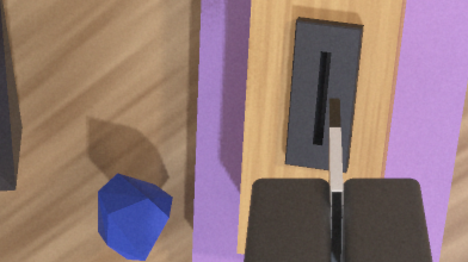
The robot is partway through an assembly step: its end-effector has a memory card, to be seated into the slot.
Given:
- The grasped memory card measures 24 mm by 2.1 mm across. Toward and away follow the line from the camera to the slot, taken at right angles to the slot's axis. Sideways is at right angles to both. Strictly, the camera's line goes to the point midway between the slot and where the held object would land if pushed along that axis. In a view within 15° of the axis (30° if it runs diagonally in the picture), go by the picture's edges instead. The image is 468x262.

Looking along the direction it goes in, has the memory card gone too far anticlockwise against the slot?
Yes
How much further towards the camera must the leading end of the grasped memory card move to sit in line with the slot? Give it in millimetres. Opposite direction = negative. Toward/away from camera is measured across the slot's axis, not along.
-6.9
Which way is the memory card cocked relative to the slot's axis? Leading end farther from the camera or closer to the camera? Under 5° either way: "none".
closer
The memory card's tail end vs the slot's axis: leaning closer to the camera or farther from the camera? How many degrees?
6° farther
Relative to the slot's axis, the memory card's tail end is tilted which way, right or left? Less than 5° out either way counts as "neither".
right
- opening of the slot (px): [321, 99]
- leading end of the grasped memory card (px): [333, 150]
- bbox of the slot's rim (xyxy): [312, 51, 331, 145]
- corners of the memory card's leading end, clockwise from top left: [329, 98], [339, 98], [338, 198], [328, 198]
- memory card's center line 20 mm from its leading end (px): [335, 207]
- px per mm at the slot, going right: 4.0
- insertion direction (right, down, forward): [0.16, -0.38, 0.91]
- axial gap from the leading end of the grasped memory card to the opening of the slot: 43.0 mm
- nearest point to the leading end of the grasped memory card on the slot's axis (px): [289, 163]
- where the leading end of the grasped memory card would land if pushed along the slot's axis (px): [359, 87]
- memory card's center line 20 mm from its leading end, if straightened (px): [318, 189]
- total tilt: 14°
